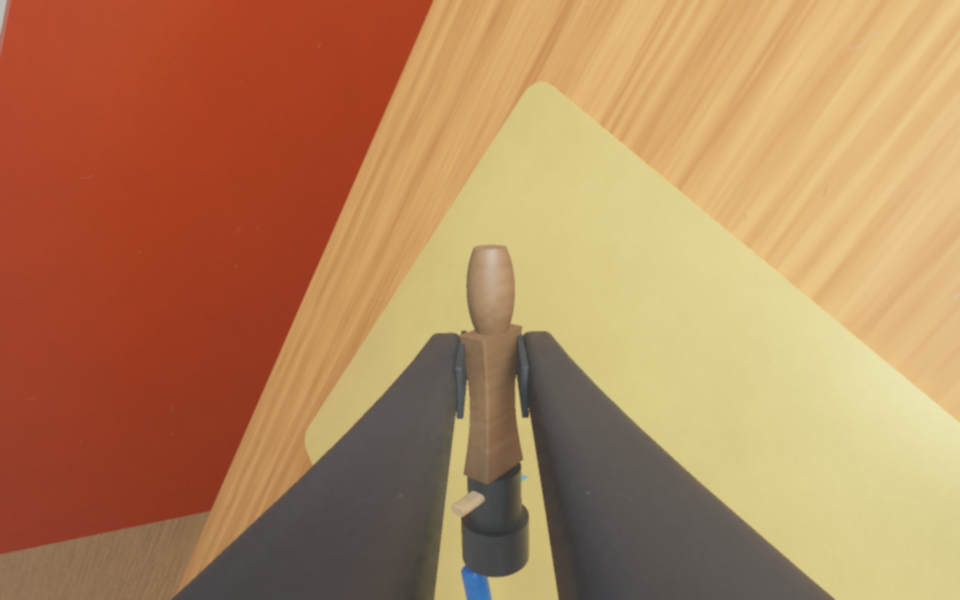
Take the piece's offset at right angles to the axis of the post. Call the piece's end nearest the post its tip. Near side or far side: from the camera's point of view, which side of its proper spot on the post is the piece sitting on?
Near side
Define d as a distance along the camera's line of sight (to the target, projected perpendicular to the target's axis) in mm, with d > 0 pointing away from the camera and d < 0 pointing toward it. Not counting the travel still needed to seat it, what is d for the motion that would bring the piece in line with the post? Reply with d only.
1
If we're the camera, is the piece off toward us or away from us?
toward us
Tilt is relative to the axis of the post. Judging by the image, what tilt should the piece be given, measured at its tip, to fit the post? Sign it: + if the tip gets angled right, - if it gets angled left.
8°
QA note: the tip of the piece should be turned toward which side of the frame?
Right
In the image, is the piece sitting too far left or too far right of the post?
Right
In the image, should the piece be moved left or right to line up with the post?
Left
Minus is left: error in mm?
6 mm
